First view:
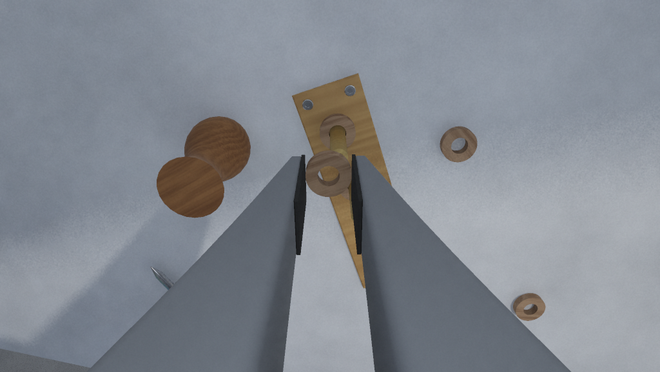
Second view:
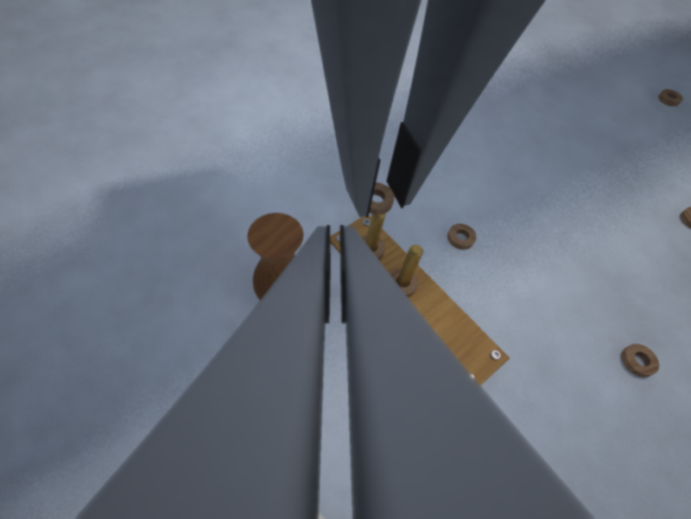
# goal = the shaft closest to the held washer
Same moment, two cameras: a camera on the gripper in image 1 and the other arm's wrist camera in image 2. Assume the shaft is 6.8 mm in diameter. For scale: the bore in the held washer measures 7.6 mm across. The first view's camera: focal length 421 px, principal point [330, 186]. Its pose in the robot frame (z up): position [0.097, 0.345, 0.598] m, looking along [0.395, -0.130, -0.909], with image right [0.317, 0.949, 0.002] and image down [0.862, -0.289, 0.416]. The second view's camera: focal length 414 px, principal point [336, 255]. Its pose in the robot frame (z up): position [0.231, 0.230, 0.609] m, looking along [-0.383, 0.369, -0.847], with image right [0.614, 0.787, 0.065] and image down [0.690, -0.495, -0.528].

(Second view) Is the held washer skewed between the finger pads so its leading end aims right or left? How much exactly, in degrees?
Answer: Unclear from this view: probably between 24° left and 3° right. I'd look again from closer, or from another side.
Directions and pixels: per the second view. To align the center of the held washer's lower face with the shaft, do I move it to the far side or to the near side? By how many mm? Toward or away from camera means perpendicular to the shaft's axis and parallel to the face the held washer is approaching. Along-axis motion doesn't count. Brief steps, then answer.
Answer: The second view: leading end at [375, 201], shaft at [379, 211]
The first view: leading end at [328, 171], shaft at [339, 158]
Let g be the gap along the axis, d the offset away from the second view's camera, and s the offset to the right in the second view
s ≈ -2.9 mm
In the second view it looks 4.2 mm out along the axis: 0.63 g + 0.78 d + 0.01 s = 4.2
In the first view it looks 4.3 mm out along the axis: 0.36 g - 0.75 d + 0.56 s = 4.3
Solving: g = 10.3 mm, d = -2.9 mm
Final answer: 2.9 mm to the far side
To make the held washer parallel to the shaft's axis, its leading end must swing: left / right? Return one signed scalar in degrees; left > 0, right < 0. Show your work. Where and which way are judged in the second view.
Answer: Leading end at [375, 201]
10 mm back along its center line: [379, 187]
If it were straight, that would be at [378, 187]
The difference has a component of 0.9 px right
At about 2.26 px/mm, that's 0.9 / 2.26 = 0.4 mm
Its tail end leans asin(0.4 / 10) = 2° that way, so its leading end points left
Final answer: -2
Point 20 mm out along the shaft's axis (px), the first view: [340, 179]
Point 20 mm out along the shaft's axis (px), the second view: [386, 184]
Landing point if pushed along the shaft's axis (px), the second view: [372, 215]
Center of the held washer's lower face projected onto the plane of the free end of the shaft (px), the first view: [328, 160]
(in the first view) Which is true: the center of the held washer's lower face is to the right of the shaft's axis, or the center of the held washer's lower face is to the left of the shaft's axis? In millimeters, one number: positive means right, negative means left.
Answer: -4.1
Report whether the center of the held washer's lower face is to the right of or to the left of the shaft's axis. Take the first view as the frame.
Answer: Left
